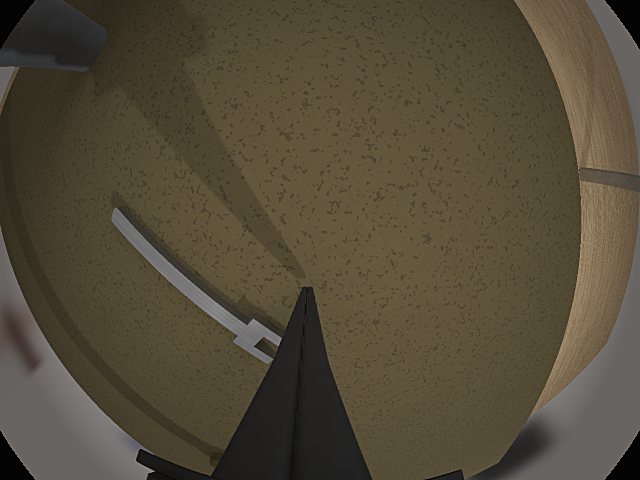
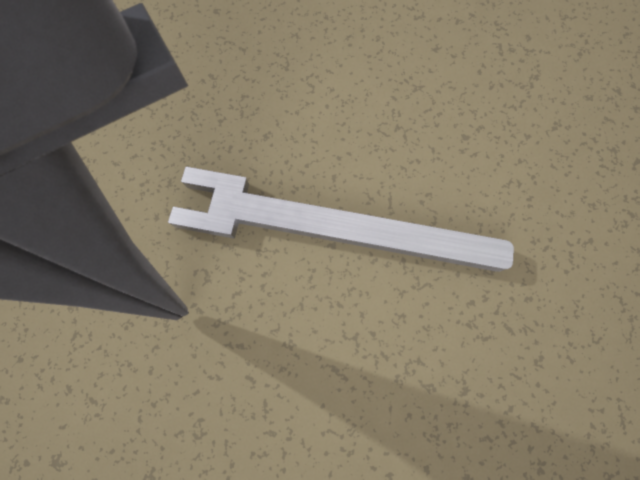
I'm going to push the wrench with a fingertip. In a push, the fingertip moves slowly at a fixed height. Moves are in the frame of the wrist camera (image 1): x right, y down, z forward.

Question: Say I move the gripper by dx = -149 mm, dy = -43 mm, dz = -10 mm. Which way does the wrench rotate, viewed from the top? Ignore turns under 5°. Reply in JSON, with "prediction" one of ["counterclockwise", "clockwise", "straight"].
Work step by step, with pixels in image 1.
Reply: The push goes from (307, 288) to (117, 223).
In image 1, it goes mostly left.
The center of mass is at (195, 290).
The push's line passes above the center of mass.
Pushing left, above the center of mass, turns it counterclockwise.
Answer: {"prediction": "counterclockwise"}
